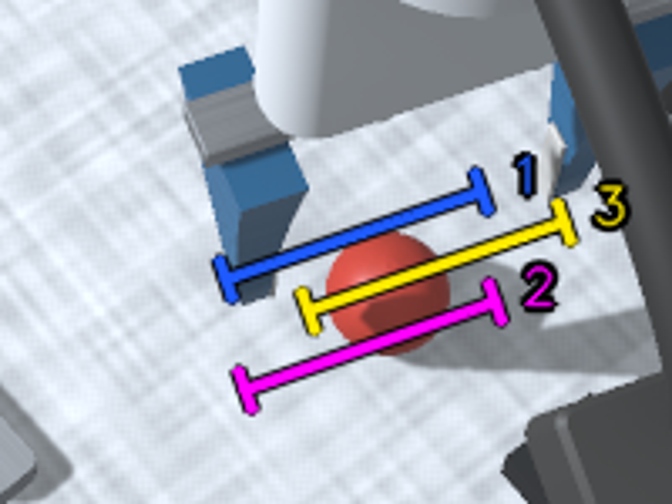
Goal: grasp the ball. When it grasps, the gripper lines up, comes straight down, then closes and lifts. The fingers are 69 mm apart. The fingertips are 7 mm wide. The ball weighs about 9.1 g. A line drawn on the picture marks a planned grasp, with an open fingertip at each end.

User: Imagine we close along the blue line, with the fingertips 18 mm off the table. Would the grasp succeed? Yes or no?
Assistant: No
